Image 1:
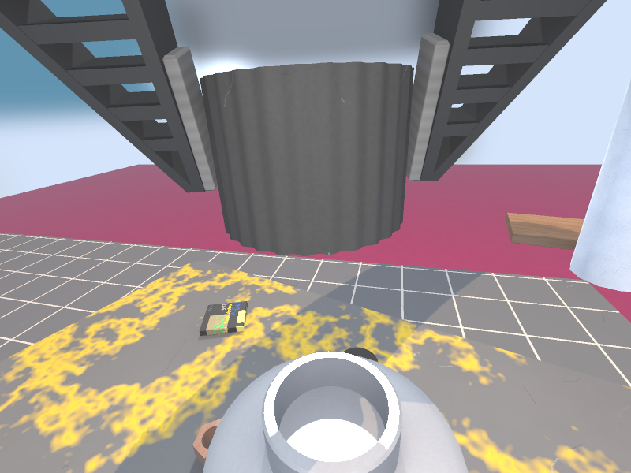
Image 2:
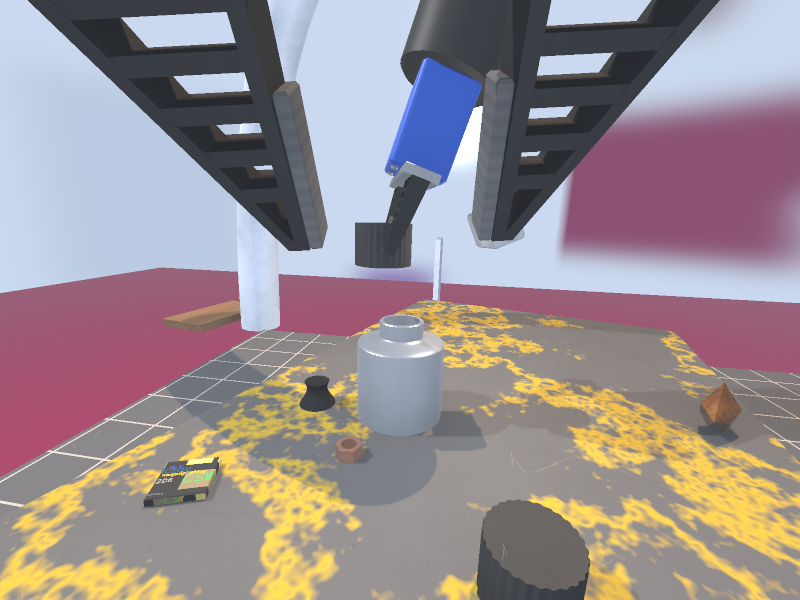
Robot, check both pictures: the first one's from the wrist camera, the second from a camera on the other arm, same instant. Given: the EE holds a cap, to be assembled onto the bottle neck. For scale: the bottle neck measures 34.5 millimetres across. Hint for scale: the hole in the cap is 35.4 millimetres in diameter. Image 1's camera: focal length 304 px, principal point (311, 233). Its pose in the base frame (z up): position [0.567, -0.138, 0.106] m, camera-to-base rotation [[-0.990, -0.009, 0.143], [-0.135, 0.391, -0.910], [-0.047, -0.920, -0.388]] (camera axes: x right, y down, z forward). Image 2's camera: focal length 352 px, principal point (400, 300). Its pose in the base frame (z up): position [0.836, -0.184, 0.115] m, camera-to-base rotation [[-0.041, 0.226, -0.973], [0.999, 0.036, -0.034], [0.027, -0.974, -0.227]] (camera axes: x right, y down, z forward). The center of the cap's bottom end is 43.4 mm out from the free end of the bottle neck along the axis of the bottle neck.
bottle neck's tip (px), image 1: (330, 400)
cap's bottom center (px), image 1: (313, 216)
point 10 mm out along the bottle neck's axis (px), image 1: (329, 371)
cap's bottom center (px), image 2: (383, 264)
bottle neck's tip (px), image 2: (401, 320)
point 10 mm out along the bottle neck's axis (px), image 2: (402, 307)
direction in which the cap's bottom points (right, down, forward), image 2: [-0.03, 0.97, 0.23]
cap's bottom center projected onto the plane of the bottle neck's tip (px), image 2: (382, 321)
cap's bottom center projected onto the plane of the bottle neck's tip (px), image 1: (320, 354)

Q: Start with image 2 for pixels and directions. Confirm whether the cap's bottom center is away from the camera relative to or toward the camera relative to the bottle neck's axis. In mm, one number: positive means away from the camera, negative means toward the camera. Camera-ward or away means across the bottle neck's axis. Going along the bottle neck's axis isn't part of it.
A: -3

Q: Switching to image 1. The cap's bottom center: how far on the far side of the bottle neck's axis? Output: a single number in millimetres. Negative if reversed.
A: +15

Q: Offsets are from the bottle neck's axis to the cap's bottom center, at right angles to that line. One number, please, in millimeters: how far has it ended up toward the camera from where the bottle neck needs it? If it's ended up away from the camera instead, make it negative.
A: -15 mm

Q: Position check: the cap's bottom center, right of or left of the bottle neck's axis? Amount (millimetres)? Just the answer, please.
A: left, 2 mm
